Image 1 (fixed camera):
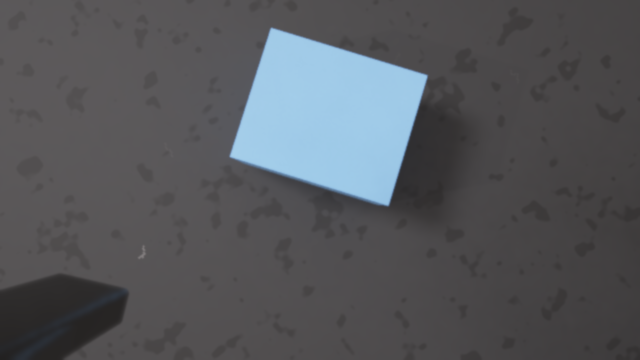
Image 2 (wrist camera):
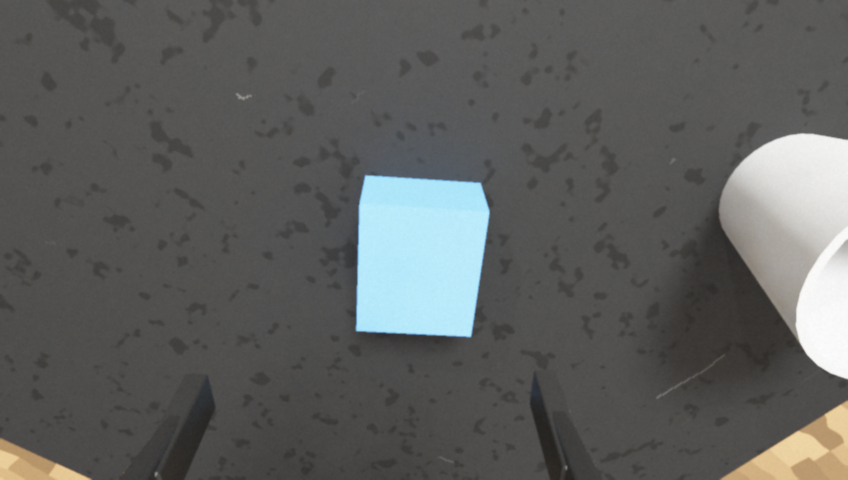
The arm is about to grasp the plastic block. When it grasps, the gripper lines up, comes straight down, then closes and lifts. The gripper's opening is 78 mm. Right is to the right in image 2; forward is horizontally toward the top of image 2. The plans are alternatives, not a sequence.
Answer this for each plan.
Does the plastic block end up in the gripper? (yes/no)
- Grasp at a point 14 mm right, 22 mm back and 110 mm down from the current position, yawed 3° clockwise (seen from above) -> yes
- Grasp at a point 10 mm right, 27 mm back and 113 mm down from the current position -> yes
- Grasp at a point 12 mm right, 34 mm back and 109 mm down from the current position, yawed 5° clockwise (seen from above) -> yes
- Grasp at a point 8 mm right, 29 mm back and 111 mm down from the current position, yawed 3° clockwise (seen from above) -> yes
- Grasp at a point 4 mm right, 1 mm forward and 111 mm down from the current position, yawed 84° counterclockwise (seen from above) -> no
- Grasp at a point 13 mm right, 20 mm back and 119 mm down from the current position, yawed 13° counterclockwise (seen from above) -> yes
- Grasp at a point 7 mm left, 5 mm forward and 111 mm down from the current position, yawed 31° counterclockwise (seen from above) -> no
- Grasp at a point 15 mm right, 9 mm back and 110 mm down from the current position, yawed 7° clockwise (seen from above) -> yes
